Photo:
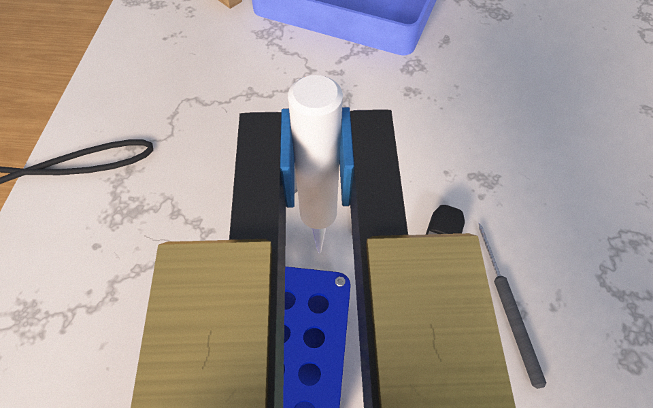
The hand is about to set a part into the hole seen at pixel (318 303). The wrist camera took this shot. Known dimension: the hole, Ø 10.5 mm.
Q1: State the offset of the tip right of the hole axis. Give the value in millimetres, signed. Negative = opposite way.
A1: 1

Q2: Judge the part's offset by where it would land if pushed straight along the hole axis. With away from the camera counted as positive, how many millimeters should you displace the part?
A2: 8 mm

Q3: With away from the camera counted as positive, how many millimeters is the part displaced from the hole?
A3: -8 mm

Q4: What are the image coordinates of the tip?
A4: (319, 251)

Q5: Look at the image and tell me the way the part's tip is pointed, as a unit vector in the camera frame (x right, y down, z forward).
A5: [0.00, 0.49, 0.87]

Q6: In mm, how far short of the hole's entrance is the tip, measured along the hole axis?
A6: 82 mm

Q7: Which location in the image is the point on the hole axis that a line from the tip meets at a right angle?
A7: (315, 229)

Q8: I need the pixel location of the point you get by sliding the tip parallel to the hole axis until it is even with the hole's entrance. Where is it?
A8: (321, 319)

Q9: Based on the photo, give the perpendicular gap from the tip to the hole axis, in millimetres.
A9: 8
